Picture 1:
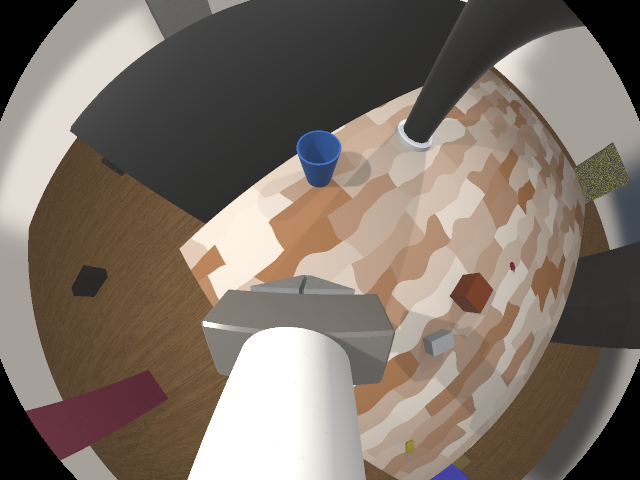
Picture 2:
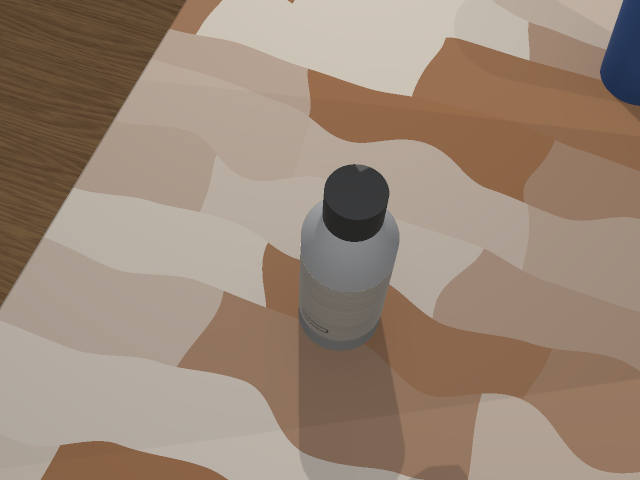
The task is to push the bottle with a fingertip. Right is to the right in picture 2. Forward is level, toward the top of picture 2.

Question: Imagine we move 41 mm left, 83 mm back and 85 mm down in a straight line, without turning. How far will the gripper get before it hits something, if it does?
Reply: About 99 mm
